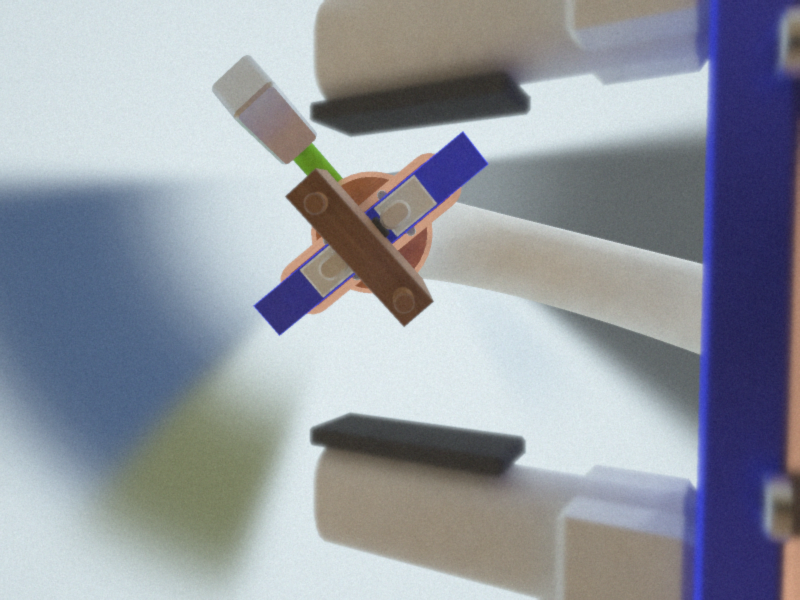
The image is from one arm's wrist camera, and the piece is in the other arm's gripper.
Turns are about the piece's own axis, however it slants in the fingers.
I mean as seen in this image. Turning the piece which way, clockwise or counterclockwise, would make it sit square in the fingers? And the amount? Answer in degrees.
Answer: 2 degrees clockwise
